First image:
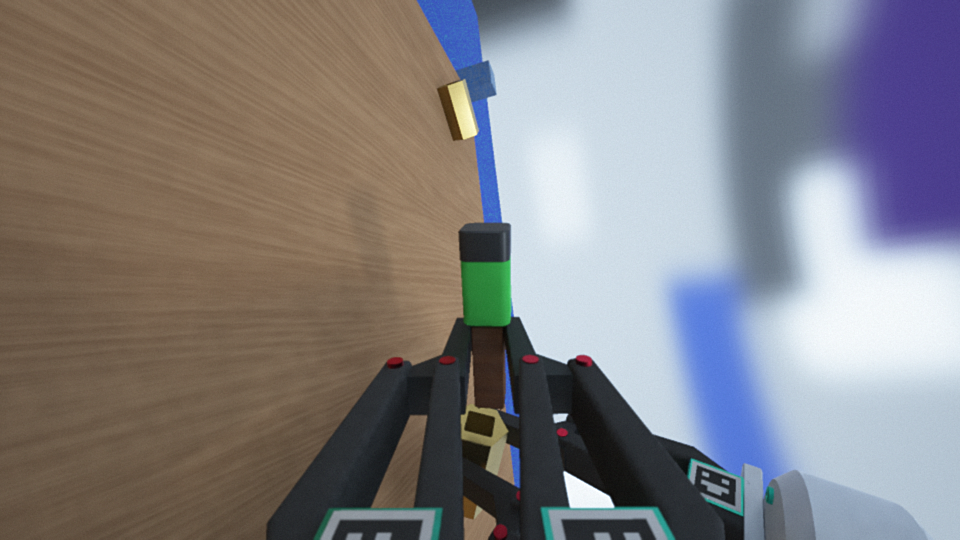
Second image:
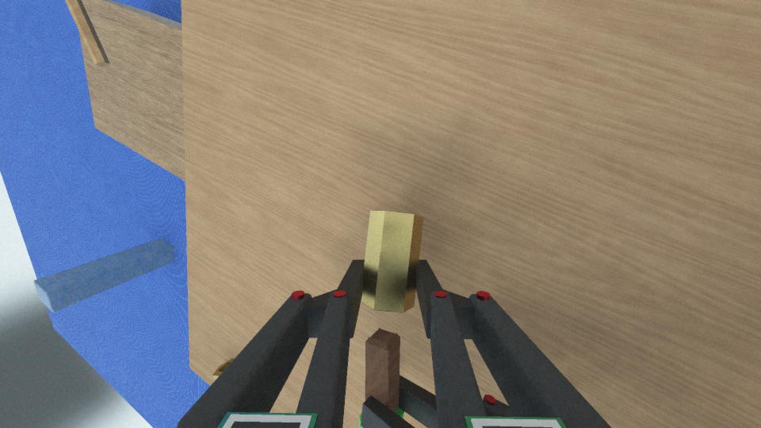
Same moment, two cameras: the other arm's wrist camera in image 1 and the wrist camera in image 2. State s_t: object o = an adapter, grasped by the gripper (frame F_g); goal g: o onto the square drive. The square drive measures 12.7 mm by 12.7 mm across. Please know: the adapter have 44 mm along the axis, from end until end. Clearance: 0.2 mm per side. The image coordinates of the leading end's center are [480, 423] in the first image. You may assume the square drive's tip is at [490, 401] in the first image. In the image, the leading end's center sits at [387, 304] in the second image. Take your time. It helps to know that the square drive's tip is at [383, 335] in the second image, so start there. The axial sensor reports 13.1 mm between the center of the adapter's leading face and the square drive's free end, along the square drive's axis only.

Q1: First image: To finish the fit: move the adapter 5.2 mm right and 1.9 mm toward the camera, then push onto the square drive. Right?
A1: Not yet. Swing the adapter's back end 12° right, pivoting on its leading end. Then make that move, and slide it straight on.
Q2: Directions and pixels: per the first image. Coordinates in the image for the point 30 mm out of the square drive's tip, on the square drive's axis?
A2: [492, 455]
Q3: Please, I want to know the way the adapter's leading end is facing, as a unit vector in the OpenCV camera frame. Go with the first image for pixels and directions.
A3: [0.17, -0.93, -0.32]
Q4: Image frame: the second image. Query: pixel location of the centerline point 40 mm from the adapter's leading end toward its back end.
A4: [396, 222]
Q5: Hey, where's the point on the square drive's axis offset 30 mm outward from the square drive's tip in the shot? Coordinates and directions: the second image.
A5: [384, 274]
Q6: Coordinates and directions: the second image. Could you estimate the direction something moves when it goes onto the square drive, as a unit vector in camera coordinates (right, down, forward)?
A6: [-0.01, 0.99, 0.14]
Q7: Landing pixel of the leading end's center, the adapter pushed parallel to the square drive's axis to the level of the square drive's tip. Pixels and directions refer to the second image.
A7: [386, 329]
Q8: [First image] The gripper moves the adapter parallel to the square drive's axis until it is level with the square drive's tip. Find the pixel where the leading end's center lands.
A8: [478, 399]
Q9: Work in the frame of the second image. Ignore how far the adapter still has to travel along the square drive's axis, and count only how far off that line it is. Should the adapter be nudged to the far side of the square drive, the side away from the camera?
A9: No
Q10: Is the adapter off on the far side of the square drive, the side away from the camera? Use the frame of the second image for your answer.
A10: Yes
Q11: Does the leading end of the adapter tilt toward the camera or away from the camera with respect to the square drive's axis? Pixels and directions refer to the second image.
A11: toward
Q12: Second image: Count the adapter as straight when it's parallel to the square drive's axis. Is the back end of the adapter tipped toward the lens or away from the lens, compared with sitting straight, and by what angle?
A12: Away from the lens, 11°
